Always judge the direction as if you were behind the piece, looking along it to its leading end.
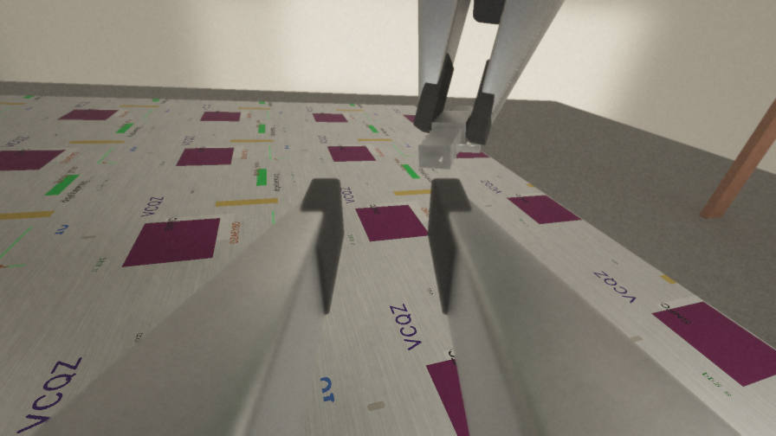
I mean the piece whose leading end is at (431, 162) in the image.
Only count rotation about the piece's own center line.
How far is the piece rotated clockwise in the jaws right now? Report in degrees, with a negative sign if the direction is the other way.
10
